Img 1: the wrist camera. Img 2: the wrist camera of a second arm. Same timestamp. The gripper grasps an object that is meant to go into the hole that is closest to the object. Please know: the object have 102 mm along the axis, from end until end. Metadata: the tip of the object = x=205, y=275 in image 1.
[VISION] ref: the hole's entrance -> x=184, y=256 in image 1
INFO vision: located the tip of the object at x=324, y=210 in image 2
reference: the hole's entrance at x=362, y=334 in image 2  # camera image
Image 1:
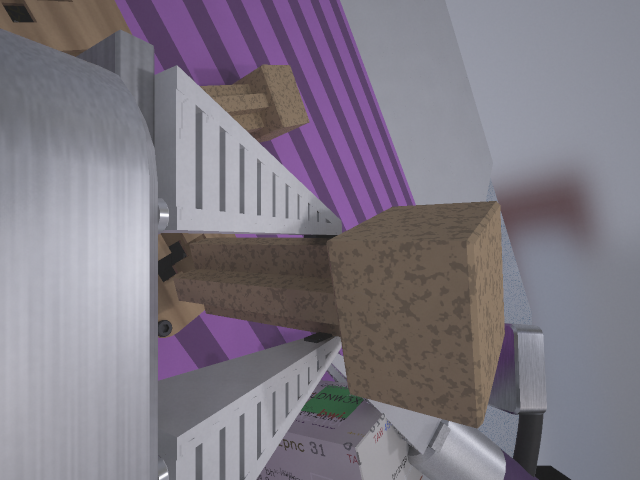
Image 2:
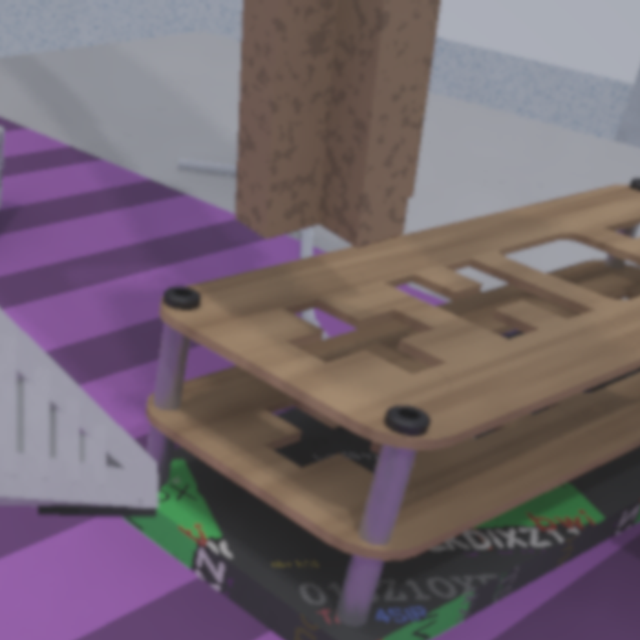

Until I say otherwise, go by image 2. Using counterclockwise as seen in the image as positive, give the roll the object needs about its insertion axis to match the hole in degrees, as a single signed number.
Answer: 11
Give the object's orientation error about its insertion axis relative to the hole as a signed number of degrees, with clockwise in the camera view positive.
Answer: 11°
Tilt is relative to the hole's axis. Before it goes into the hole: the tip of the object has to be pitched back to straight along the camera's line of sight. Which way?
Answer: Toward the lens
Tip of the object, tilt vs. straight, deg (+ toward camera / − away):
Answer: -7°
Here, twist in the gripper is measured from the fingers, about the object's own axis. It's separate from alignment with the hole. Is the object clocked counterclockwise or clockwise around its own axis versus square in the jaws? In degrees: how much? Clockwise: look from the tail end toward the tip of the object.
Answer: Counterclockwise, 16 degrees
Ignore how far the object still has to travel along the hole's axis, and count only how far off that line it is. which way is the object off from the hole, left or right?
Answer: left
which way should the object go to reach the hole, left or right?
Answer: right
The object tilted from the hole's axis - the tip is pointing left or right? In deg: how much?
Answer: Right, 6 degrees
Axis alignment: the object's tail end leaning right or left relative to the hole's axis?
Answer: Left
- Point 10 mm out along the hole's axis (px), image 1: x=198, y=253
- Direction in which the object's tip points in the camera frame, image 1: [-0.83, 0.00, 0.55]
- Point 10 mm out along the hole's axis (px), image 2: x=376, y=278
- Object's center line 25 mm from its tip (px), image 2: x=339, y=47
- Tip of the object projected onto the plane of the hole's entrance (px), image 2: x=300, y=324
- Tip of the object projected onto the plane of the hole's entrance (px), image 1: x=178, y=279
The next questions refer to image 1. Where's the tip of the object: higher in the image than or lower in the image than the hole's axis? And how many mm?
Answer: Lower, 9.2 mm
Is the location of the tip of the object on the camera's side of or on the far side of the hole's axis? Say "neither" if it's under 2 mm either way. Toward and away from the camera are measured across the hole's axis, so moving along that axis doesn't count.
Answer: Camera's side
